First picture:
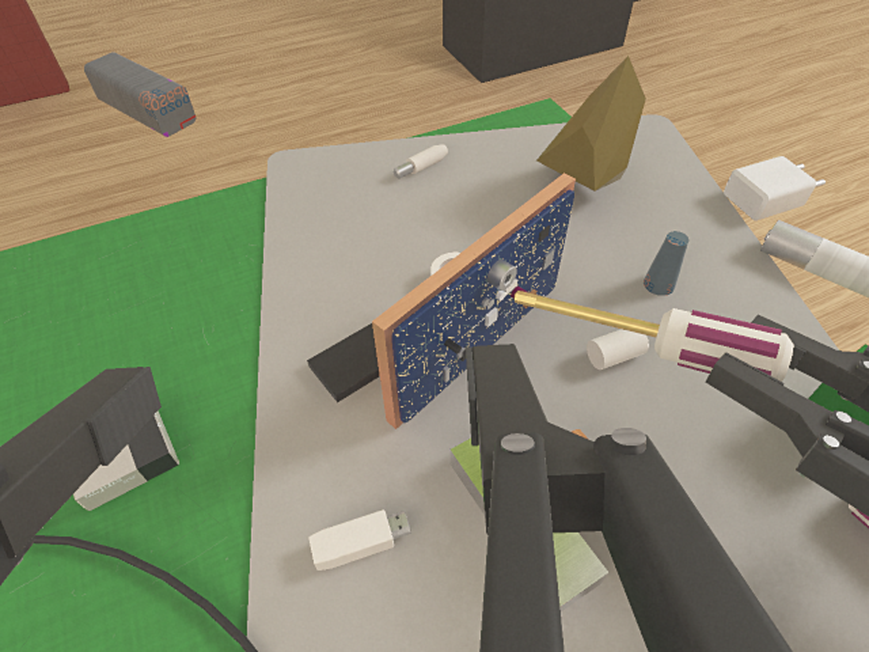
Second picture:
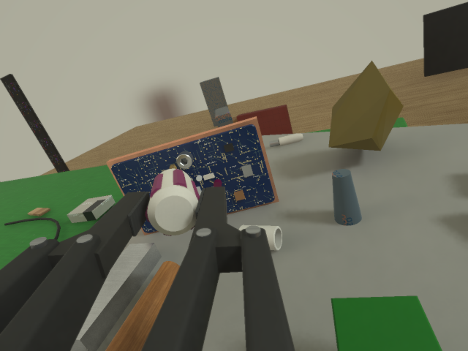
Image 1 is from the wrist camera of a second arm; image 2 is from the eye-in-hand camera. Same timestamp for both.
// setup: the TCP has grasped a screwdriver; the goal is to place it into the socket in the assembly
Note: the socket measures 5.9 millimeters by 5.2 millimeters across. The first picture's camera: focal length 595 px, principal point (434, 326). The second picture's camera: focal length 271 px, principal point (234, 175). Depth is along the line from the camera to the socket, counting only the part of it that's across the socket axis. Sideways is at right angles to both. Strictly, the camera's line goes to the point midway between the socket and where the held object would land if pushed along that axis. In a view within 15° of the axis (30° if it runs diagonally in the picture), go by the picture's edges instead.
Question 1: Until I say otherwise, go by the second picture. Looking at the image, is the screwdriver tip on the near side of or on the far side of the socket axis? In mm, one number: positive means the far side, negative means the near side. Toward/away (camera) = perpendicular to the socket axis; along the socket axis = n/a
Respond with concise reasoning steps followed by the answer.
The second picture: tip at (172, 167), socket at (184, 161)
The first picture: tip at (515, 296), socket at (508, 279)
Let g be the gap along the axis, d the offset away from the second picture's camera, and s the offset to the right in the second picture
s ≈ -5.7 mm
In the second picture it looks 7.7 mm out along the axis: 0.4 g + 0.91 d + 0.03 s = 7.7
In the first picture it looks 6.9 mm out along the axis: 0.92 g + 0.03 d + 0.39 s = 6.9
Solving: g = 9.8 mm, d = 4.4 mm
So: 4.4
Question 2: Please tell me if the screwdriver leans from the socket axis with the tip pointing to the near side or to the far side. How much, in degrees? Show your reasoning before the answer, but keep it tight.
Tip at (172, 167)
50 mm back along its center line: (173, 181)
If it were straight, that would be at (155, 198)
The difference has a component of 21.6 px to the near side
At about 1.44 px/mm, that's 21.6 / 1.44 = 15.0 mm
Its rear end leans asin(15.0 / 50) = 17° that way, so its tip points to the far side
So: far side, 17 degrees
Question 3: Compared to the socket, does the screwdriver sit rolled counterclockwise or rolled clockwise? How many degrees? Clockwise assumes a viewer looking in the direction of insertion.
Can't tell exactly from this view: probably between 23 degrees clockwise and 10 degrees counterclockwise. A closer look or another angle would help.
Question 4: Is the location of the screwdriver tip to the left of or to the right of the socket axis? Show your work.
Tip at (172, 167), socket at (184, 161)
Gap along the axis ≈ 9.7 mm
Pushed straight in, it lands at (175, 162)
Its miss has a component of 7.2 px left
Scale that way ≈ 1.26 px/mm
Offset = 7.2 / 1.26 = 5.7 mm
So: left
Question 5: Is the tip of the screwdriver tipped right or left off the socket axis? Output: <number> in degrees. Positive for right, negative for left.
-5
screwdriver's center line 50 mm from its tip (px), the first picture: (628, 324)
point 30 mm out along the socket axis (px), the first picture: (562, 312)
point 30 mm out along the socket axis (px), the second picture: (176, 177)
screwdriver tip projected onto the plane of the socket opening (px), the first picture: (499, 285)
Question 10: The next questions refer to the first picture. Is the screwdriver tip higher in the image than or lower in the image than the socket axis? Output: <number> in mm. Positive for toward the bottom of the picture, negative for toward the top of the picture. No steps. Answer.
4.8
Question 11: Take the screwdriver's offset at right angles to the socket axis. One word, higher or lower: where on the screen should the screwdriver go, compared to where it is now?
higher
